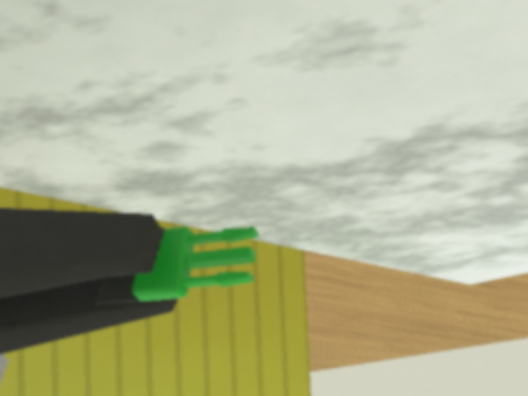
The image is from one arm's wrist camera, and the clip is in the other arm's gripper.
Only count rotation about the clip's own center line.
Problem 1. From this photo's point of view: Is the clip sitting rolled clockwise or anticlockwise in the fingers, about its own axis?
anticlockwise
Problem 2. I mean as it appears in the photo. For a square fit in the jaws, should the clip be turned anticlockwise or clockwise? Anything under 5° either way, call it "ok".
clockwise
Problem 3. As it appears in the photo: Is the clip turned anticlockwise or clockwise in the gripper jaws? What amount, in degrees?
anticlockwise, 16°
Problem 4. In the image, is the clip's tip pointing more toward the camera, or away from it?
toward
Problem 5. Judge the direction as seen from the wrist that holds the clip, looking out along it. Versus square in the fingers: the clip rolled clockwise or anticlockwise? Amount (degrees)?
clockwise, 16°
